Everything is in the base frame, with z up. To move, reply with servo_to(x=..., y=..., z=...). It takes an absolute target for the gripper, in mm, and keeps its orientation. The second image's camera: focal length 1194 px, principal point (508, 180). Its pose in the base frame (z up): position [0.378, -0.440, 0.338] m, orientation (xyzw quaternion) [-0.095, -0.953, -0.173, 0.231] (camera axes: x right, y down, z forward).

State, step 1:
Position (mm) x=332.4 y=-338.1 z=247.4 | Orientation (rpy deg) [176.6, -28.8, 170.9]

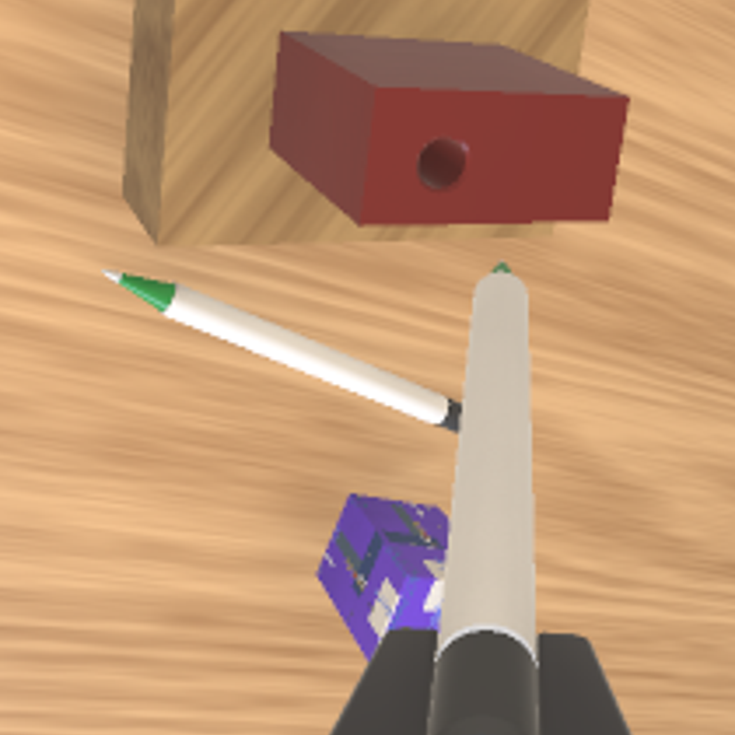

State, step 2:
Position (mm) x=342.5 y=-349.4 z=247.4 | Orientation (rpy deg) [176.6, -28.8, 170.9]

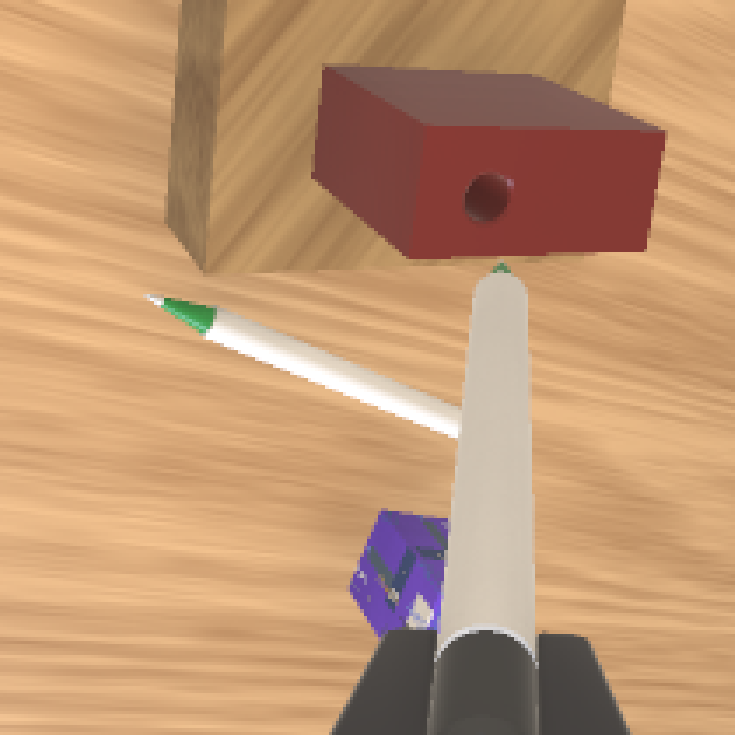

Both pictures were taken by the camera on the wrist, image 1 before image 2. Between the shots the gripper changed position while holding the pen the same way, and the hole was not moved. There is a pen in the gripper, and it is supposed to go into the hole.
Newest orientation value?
[176.6, -28.8, 170.9]
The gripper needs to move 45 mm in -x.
servo_to(x=297.5, y=-349.4, z=247.4)
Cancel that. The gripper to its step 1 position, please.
servo_to(x=332.4, y=-338.1, z=247.4)
